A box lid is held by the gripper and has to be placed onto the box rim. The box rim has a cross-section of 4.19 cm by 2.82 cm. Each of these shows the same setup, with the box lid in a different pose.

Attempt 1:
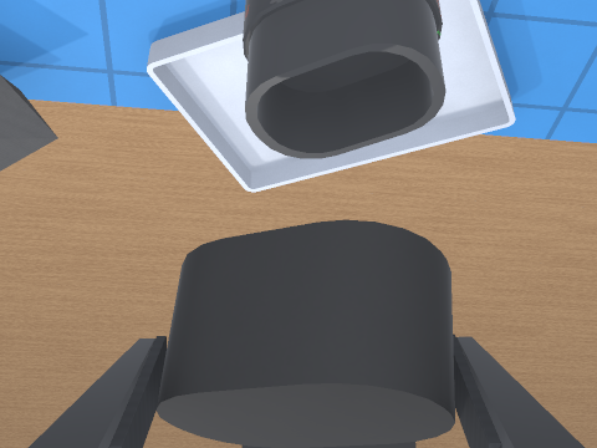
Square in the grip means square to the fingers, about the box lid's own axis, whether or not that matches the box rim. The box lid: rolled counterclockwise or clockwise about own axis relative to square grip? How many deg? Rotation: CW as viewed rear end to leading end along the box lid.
counterclockwise, 26°
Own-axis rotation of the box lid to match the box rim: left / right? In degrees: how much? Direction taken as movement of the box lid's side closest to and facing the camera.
left, 1°
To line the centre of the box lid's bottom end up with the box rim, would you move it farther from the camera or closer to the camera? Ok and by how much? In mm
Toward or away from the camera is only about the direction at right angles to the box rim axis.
farther, 1.8 mm
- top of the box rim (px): (344,106)

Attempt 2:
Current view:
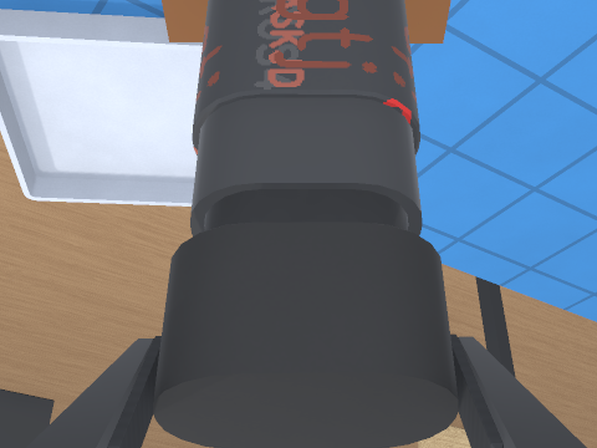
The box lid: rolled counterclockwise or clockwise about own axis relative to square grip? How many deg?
0°
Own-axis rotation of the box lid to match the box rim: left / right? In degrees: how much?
0°
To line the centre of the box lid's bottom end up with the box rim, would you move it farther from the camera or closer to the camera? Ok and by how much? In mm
0.0 mm
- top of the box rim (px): (306,229)

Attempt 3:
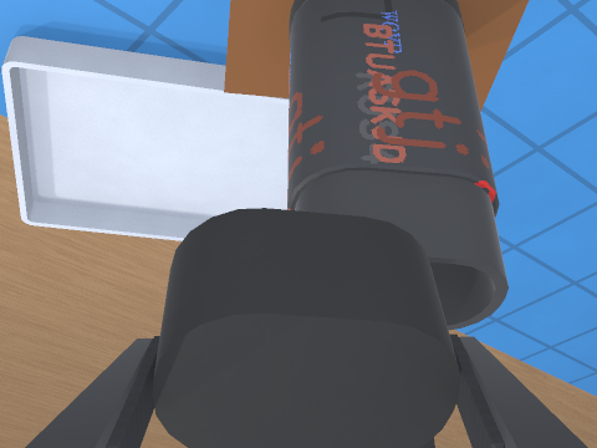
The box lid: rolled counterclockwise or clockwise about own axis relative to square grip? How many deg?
clockwise, 8°
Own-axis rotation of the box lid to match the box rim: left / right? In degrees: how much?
left, 1°
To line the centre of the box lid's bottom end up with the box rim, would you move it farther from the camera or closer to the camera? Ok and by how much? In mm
farther, 13.8 mm
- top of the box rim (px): (400,295)

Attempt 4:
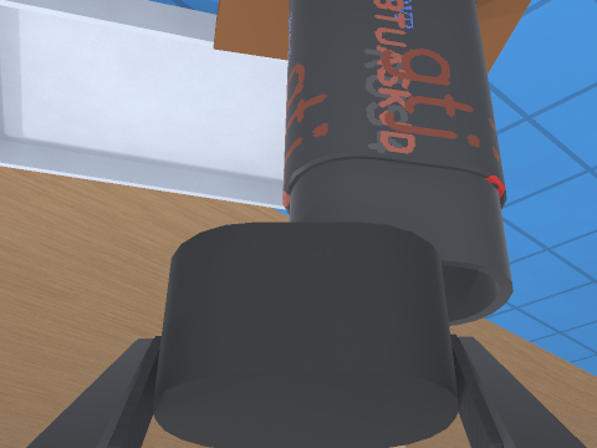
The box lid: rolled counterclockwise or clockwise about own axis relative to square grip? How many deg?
0°
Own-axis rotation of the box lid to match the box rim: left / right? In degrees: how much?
right, 12°
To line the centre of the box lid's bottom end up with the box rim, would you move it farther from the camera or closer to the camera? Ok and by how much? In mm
farther, 11.0 mm
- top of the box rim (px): (399,293)

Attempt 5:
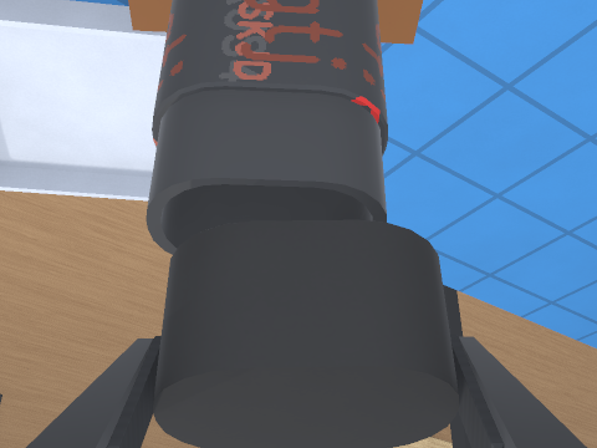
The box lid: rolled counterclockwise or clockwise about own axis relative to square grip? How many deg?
0°
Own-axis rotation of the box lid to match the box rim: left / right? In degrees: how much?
right, 3°
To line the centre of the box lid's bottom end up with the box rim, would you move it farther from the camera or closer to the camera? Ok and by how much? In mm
closer, 4.4 mm
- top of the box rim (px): (267,227)

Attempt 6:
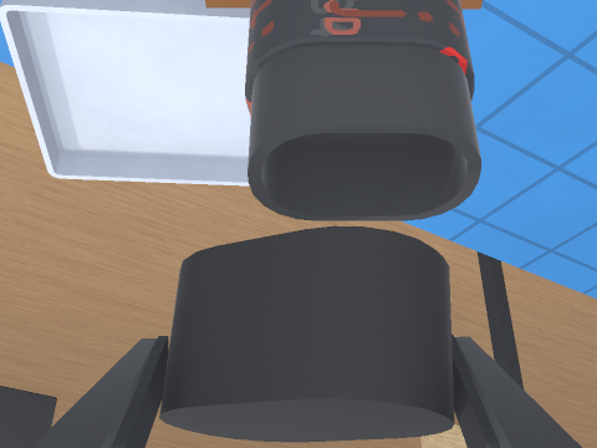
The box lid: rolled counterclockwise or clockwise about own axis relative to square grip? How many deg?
counterclockwise, 31°
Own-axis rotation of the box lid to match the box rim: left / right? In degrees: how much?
right, 31°
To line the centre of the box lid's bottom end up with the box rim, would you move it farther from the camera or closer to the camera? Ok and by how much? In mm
closer, 4.0 mm
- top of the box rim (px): (364,177)

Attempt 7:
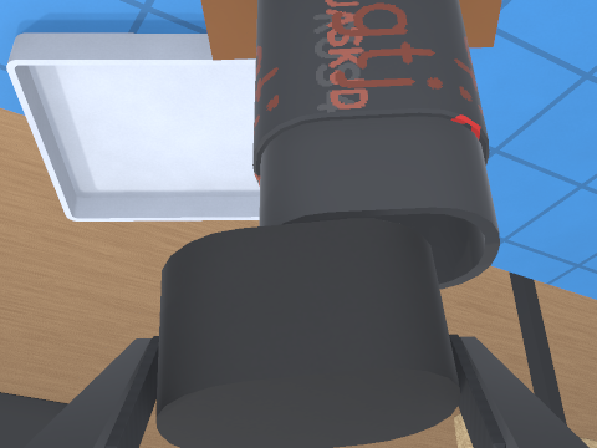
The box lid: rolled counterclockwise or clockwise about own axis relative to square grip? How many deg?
counterclockwise, 2°
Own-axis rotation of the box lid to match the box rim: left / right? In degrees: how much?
left, 1°
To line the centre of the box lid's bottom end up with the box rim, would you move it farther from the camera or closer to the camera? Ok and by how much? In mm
closer, 0.9 mm
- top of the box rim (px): (378,255)
